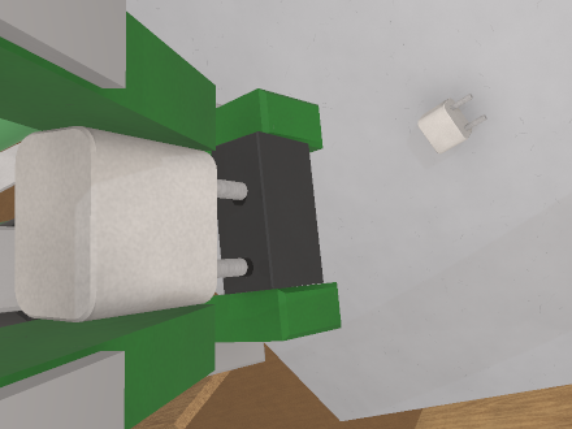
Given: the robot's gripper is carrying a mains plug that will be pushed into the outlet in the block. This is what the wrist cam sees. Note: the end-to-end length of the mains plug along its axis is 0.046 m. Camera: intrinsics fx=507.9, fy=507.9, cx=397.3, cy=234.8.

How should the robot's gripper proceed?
Swing the mains plug's back end 6 degrees farther from the camera, pivoting on its leading end. Turn it 8 degrees counterclockwise, as seen from its back end. Move the mains plug 0.7 mm down in the image and 5.1 mm farther from the camera. Then slide it straight in.

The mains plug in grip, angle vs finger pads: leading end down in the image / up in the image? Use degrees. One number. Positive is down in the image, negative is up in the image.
0

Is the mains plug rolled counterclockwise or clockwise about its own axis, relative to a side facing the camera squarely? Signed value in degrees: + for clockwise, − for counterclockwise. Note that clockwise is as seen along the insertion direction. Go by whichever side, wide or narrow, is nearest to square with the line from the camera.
-2
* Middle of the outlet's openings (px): (242, 231)
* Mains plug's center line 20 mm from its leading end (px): (177, 227)
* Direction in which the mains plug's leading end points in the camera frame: [0.42, 0.01, 0.91]
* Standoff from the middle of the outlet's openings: 4.8 mm
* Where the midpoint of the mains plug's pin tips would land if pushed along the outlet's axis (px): (256, 229)
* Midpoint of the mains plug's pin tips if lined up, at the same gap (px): (227, 231)
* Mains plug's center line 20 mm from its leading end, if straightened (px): (171, 227)
